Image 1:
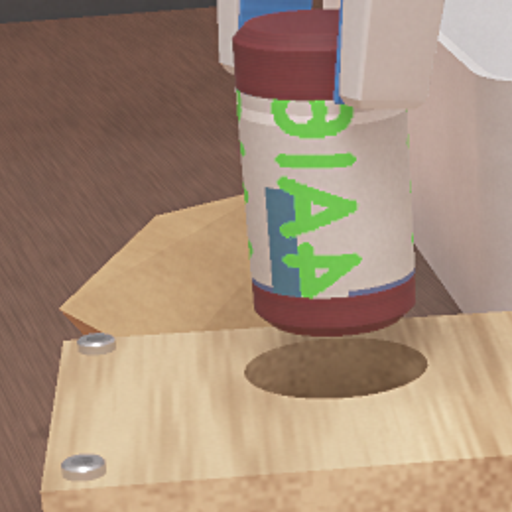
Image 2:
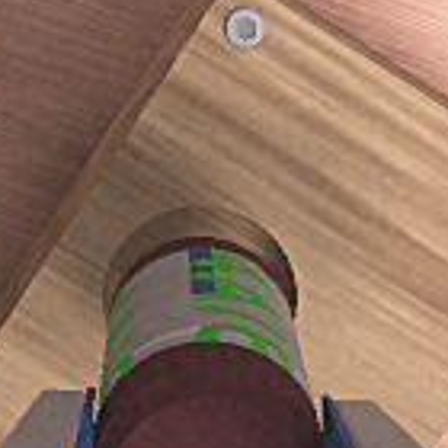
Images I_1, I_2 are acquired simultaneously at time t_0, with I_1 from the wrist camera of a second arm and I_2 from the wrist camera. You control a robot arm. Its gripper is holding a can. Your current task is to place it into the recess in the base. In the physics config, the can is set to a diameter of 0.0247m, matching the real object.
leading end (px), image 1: (336, 315)
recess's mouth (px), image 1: (336, 367)
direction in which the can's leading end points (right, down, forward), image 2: [0.01, -0.16, 0.99]
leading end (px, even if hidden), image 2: (199, 317)
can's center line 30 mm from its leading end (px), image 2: (205, 423)
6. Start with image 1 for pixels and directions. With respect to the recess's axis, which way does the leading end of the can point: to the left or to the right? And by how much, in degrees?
0°
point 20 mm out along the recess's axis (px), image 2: (204, 359)
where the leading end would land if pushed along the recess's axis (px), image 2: (198, 294)
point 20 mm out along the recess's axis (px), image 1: (328, 241)
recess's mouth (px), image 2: (199, 299)
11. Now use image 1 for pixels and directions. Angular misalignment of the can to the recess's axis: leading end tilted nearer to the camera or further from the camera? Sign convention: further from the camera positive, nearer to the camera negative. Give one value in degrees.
0
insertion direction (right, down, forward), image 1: [0.01, 0.91, 0.41]
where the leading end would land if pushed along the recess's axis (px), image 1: (339, 365)
